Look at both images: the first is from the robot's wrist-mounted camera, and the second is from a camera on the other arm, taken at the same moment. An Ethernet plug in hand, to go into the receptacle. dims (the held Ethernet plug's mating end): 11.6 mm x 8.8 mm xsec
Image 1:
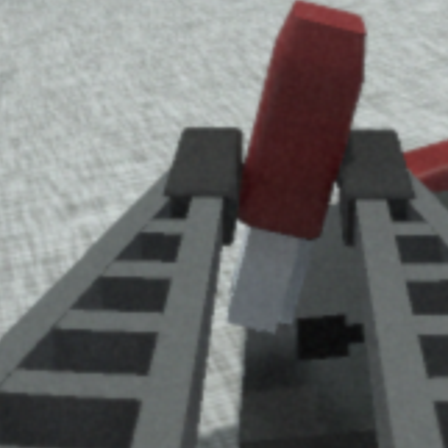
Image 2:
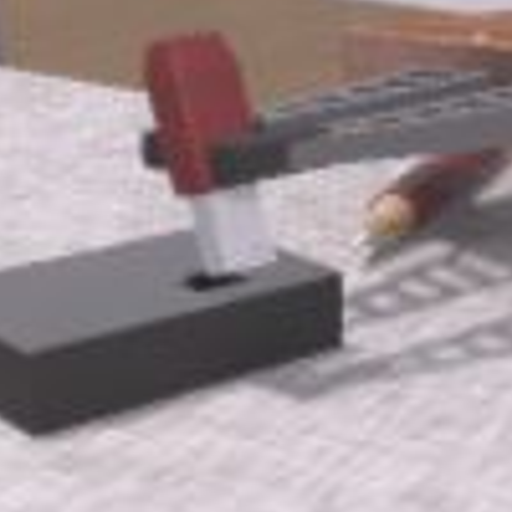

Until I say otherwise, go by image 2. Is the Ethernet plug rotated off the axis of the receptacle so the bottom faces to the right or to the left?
Right
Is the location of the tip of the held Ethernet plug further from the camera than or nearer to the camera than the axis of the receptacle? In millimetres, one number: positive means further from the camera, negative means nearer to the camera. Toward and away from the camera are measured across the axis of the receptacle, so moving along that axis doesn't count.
-7.4
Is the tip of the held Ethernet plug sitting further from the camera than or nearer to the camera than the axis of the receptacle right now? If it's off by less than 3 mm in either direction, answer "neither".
Nearer
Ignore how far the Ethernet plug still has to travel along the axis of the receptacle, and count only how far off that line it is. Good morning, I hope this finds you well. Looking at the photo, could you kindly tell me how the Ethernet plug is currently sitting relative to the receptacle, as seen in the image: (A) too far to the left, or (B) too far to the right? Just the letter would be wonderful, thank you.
B
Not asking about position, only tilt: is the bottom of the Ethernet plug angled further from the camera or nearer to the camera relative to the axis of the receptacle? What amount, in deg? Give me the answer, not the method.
15.3° nearer
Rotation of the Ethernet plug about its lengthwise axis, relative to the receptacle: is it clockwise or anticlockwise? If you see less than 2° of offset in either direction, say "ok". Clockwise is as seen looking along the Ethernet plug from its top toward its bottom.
ok
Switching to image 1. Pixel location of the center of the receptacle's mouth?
[321, 336]
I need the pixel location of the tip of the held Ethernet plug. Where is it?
[251, 309]
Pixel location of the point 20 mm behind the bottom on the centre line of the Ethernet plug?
[286, 178]
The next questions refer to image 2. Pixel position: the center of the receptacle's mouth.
[213, 281]
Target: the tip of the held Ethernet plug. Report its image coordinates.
[241, 268]
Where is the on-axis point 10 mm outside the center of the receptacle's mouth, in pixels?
[212, 231]
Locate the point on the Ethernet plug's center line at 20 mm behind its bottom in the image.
[214, 162]
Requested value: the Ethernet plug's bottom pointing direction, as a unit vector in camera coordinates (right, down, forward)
[0.21, 0.94, 0.26]
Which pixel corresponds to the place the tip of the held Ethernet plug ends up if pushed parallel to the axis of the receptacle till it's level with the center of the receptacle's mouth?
[242, 294]
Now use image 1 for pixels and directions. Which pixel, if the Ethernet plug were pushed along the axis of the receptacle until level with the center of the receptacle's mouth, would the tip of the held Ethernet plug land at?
[256, 341]
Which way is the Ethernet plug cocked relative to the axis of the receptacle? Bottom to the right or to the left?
Left
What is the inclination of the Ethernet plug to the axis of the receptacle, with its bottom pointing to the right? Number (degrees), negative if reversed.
-20.1
